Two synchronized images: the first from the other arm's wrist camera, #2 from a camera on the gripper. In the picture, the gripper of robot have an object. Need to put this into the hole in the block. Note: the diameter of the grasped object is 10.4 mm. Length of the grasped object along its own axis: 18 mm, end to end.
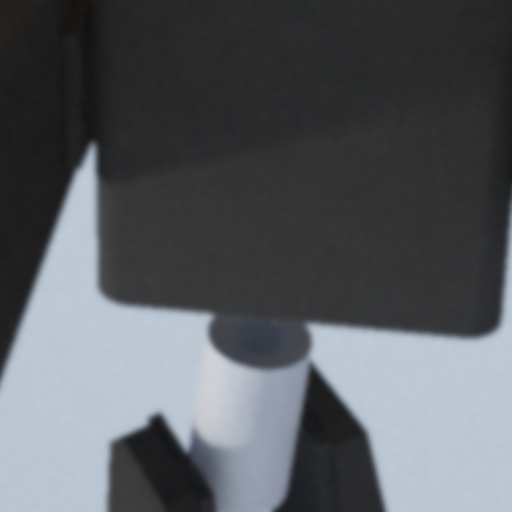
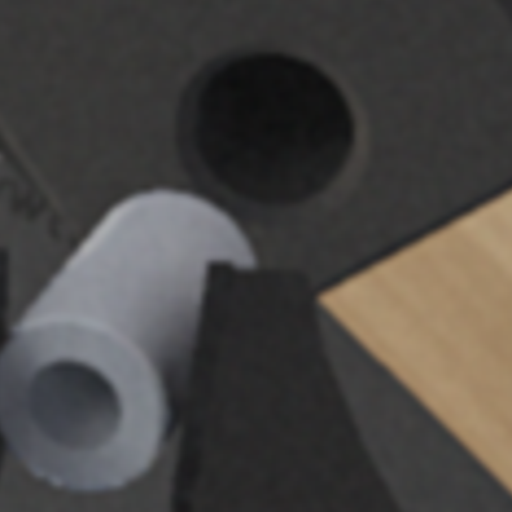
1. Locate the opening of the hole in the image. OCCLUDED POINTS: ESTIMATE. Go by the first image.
[308, 197]
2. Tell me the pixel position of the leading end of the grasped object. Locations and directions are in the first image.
[260, 335]
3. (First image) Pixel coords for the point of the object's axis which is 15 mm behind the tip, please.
[239, 460]
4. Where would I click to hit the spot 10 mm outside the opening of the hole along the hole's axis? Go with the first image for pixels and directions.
[304, 284]
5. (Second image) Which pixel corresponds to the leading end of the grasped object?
[174, 273]
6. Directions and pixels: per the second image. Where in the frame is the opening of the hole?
[271, 135]
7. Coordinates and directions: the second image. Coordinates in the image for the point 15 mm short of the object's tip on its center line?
[91, 383]
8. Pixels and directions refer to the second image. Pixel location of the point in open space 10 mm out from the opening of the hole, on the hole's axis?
[248, 196]
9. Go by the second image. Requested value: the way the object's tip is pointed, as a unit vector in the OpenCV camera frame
[0.32, -0.33, 0.89]
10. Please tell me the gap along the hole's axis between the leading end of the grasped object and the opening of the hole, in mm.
17 mm
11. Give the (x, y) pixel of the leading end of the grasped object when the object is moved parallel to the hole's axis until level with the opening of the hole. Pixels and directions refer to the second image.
[218, 167]
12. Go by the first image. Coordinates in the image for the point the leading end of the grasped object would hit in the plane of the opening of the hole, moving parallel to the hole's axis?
[263, 192]
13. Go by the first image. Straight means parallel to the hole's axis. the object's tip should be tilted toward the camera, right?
yes
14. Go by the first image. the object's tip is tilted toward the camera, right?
no
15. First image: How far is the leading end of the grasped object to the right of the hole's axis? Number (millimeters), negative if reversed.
-4
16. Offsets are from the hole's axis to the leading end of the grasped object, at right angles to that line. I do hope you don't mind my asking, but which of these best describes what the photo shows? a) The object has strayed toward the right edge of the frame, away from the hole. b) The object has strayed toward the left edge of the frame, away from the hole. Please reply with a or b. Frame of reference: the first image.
b
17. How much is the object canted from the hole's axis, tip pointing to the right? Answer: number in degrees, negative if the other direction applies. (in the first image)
7
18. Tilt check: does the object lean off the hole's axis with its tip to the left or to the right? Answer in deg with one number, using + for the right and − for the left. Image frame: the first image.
7
